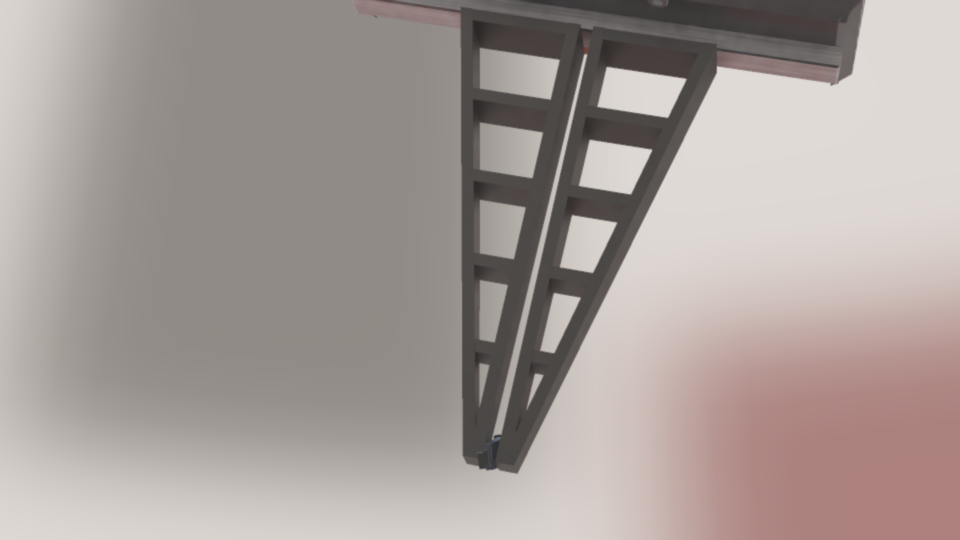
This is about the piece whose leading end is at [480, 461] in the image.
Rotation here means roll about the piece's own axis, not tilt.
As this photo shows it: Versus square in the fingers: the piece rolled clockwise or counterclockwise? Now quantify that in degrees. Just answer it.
Counterclockwise, 17 degrees
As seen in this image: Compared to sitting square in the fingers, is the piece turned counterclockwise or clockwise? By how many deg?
Counterclockwise, 17 degrees
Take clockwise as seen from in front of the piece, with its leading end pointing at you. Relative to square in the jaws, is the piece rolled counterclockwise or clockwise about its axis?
Counterclockwise
